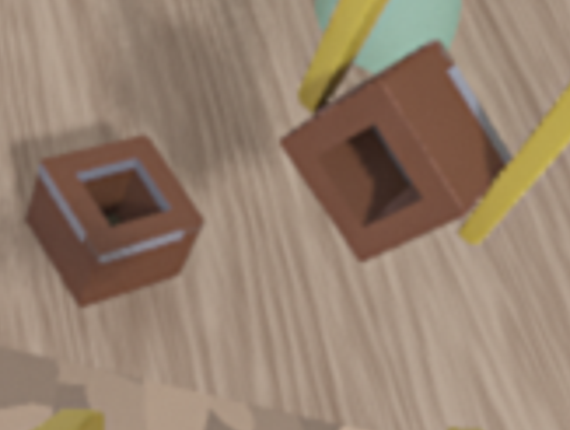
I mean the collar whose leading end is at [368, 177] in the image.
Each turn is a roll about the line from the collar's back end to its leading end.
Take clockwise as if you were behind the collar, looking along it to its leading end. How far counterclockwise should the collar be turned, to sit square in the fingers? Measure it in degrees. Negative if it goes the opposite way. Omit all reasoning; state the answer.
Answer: -22
